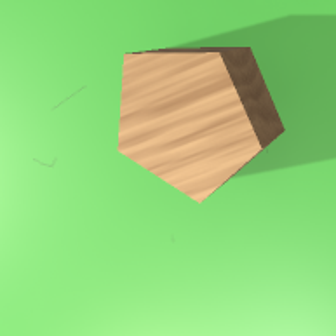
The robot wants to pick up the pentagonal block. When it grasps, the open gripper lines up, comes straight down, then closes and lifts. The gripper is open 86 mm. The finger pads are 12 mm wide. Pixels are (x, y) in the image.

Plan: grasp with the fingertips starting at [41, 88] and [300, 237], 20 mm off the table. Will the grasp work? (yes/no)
yes
